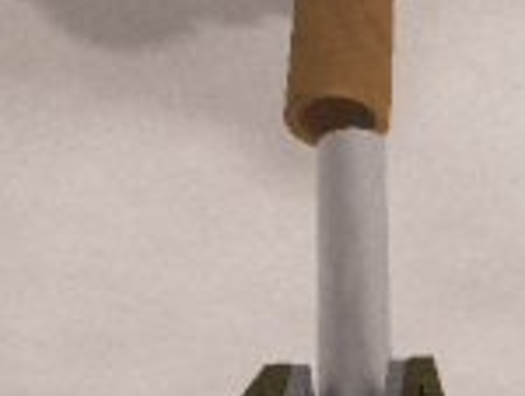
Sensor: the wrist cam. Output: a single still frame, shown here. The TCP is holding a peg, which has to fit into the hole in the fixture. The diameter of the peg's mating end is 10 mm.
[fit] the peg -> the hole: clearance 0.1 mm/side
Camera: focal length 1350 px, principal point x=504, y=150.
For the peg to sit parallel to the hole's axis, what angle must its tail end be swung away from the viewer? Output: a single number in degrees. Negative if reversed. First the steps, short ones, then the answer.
Tip at x=351, y=144
30 mm back along its center line: x=354, y=339
If it were straight, that would be at x=342, y=324
The difference has a component of 18.1 px away from the viewer
At about 3.69 px/mm, that's 18.1 / 3.69 = 4.9 mm
Its tail end leans asin(4.9 / 30) = 9° that way, so its tip points toward the viewer
Final answer: -9
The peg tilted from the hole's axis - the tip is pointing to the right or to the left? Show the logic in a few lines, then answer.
Tip at x=351, y=144
30 mm back along its center line: x=354, y=339
If it were straight, that would be at x=342, y=324
The difference has a component of 13.1 px to the right
At about 7.46 px/mm, that's 13.1 / 7.46 = 1.8 mm
Its tail end leans asin(1.8 / 30) = 3° that way, so its tip points to the left
Final answer: left
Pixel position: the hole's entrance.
x=337, y=121
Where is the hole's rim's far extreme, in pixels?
x=336, y=142
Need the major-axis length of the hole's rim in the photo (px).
70 px
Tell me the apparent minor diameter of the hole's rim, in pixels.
43 px
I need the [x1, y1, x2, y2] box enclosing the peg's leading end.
[317, 128, 386, 160]
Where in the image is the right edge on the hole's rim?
x=371, y=123
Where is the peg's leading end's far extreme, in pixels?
x=350, y=160
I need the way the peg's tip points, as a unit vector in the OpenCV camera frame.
[-0.06, -0.89, 0.46]
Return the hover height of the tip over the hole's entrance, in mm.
4.2 mm
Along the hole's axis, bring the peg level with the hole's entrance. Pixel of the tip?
x=353, y=122
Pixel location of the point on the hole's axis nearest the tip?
x=335, y=143
